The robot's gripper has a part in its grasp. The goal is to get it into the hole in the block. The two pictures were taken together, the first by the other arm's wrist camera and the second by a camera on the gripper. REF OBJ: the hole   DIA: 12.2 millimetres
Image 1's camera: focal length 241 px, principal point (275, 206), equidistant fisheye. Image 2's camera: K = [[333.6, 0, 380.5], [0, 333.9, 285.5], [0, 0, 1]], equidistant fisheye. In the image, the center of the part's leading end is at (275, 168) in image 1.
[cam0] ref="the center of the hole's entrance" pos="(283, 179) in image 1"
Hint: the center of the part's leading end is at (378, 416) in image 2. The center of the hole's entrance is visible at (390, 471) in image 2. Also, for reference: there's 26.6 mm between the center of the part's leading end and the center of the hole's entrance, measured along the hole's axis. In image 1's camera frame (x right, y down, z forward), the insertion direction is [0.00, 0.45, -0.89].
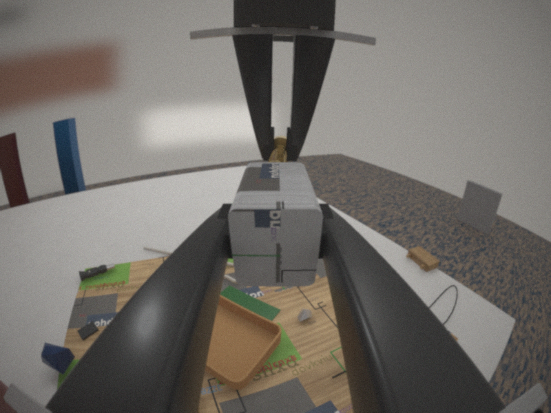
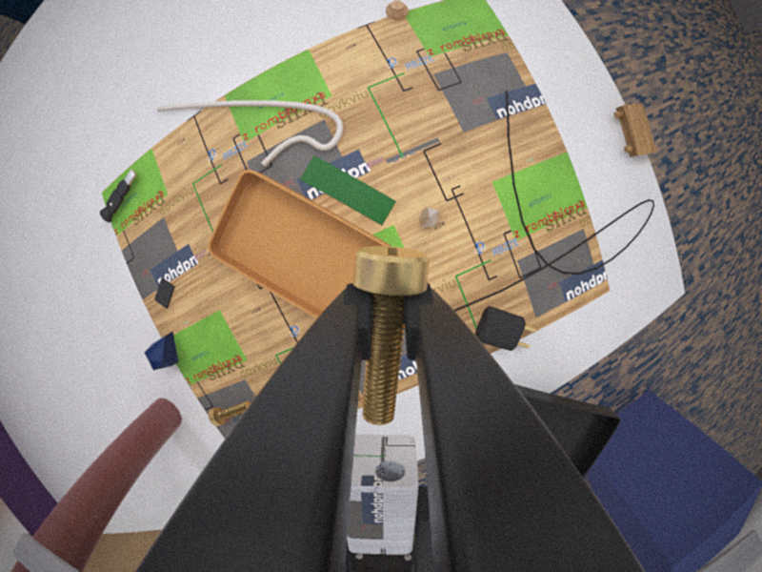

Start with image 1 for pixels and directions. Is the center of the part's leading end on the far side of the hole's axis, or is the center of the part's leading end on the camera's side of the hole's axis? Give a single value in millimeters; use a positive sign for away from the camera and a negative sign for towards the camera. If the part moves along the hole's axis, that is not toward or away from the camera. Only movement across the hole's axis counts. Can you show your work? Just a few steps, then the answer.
Image 1: tip at (275, 168), hole at (283, 179)
Image 2: tip at (378, 416), hole at (390, 471)
Let g be the gap along the axis, d the offset away from image 1's camera, and s the offset to the right in image 1
s ≈ -4.8 mm
In image 1 it looks 7.3 mm out along the axis: 0.35 g - 0.94 d - 0.05 s = 7.3
In image 2 it looks 20.2 mm out along the axis: 0.69 g + 0.72 d - 0.04 s = 20.2
Solving: g = 26.5 mm, d = 2.4 mm
Final answer: 2.4
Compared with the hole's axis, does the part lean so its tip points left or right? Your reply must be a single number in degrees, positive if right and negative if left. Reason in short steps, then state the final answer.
Tip at (275, 168)
50 mm back along its center line: (280, 150)
If it were straight, that would be at (275, 150)
The difference has a component of 5.2 px right
At about 1.2 px/mm, that's 5.2 / 1.2 = 4.3 mm
Its rear end leans asin(4.3 / 50) = 5° that way, so its tip points left
Final answer: -5
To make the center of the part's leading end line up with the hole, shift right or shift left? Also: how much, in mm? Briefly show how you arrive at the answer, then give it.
Tip at (275, 168), hole at (283, 179)
Gap along the axis ≈ 26.6 mm
Pushed straight in, it lands at (275, 183)
Its miss has a component of 9.0 px left
Scale that way ≈ 1.88 px/mm
Offset = 9.0 / 1.88 = 4.8 mm
Final answer: Right, 4.8 mm
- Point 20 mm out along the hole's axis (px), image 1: (282, 168)
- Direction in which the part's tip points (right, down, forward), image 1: [-0.09, 0.45, -0.89]
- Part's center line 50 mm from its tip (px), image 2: (390, 283)
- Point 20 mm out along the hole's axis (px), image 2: (390, 434)
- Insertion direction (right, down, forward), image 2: [0.01, 0.97, 0.25]
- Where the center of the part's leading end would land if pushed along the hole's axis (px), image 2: (379, 466)
